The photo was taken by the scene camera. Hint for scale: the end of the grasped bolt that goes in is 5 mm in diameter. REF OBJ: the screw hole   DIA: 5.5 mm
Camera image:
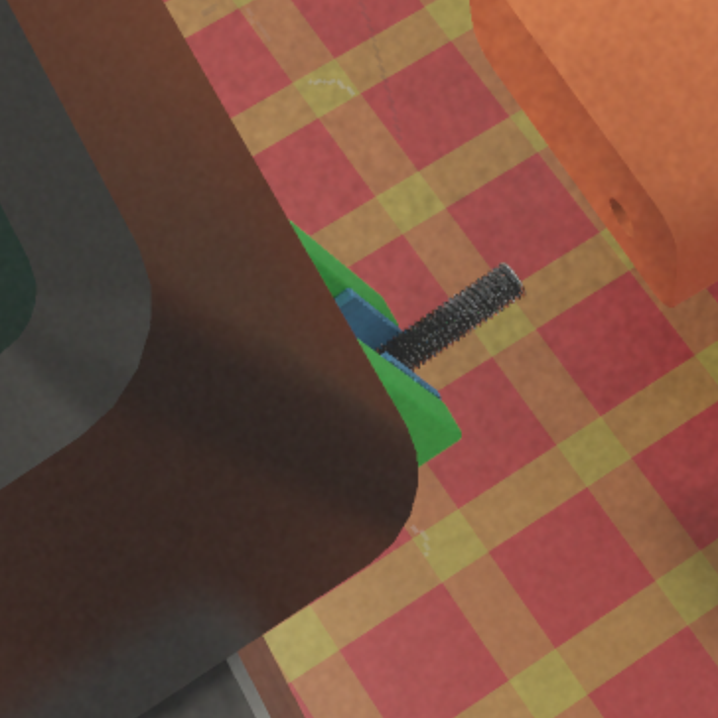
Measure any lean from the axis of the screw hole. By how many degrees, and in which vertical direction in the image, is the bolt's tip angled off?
4° up
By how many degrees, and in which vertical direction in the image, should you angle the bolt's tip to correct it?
4° down
